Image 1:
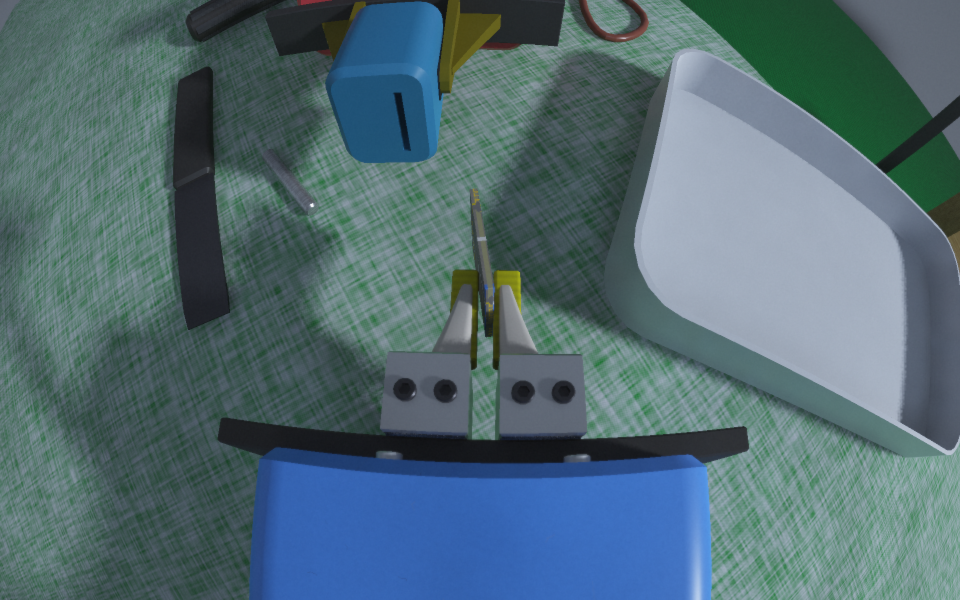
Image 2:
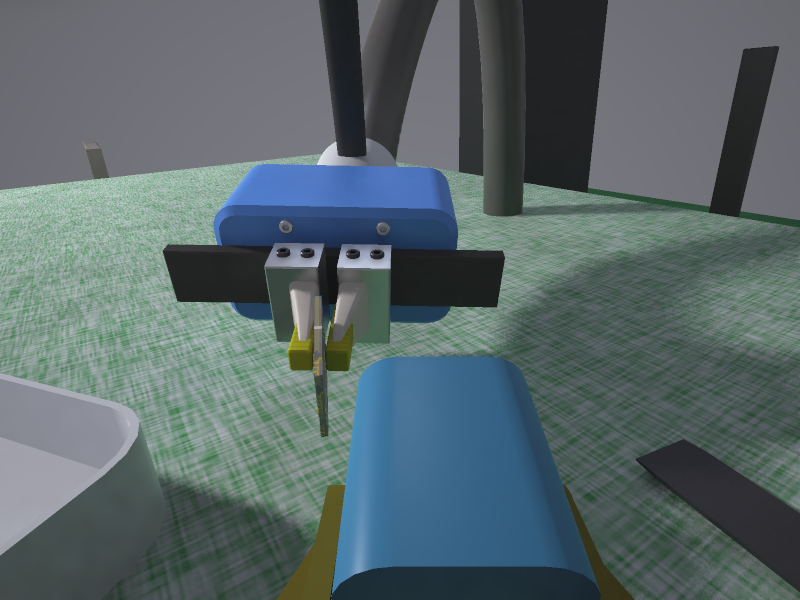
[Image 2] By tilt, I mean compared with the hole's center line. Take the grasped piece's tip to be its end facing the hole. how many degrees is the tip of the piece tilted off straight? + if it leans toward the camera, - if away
-8°
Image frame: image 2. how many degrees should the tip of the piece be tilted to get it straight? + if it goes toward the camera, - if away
+8°
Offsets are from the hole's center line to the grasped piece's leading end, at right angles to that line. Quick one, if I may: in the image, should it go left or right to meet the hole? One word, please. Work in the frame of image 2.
right
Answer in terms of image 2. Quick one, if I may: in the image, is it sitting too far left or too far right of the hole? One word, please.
left
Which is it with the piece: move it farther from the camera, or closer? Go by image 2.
Move it closer to the camera, 17.2 mm.
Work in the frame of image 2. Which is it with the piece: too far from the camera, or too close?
Too far from the camera, 17.2 mm.
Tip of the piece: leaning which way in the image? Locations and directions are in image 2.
Right
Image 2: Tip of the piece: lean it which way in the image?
Left
